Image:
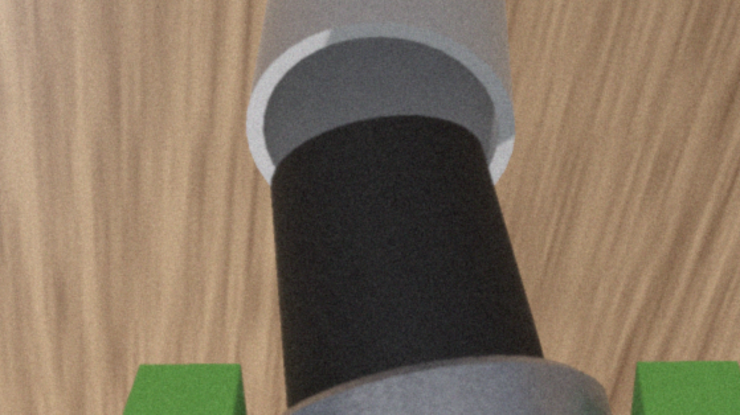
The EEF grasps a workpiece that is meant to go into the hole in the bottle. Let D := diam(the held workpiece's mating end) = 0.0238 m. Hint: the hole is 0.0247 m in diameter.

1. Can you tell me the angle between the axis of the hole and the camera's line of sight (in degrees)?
39°
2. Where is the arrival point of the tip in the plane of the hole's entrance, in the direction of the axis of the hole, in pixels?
[380, 132]
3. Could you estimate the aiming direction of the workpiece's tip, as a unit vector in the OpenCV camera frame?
[-0.18, -0.81, 0.56]
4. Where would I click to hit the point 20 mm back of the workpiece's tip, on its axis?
[412, 359]
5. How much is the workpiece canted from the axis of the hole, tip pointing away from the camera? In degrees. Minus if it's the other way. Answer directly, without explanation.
-20
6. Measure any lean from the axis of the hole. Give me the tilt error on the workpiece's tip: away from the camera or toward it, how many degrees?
Toward the camera, 20°
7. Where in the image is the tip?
[378, 173]
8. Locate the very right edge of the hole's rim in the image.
[498, 138]
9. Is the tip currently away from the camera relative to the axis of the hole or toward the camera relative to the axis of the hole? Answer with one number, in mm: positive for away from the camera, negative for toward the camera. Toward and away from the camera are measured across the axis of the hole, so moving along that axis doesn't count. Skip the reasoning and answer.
0.0
